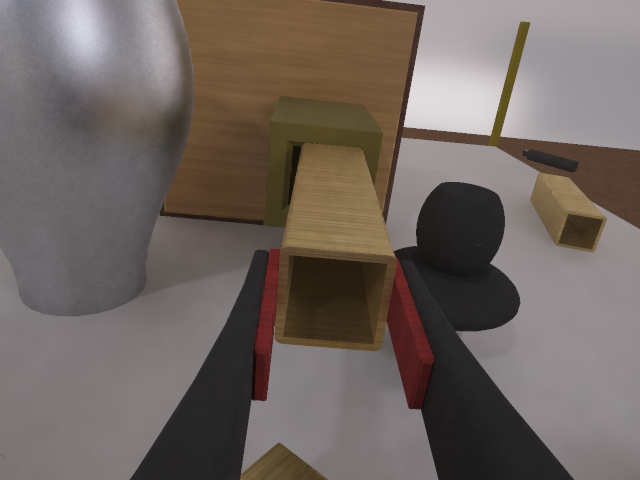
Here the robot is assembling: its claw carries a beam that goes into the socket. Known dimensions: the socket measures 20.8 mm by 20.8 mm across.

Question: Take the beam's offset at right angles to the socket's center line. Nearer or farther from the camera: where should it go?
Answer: farther

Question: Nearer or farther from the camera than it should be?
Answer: nearer

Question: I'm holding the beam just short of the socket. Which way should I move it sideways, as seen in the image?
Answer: Left.

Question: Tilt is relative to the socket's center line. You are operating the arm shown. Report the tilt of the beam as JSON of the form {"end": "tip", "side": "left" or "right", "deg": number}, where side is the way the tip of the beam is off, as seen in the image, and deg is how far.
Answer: {"end": "tip", "side": "right", "deg": 2}

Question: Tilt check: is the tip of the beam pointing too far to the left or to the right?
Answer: right
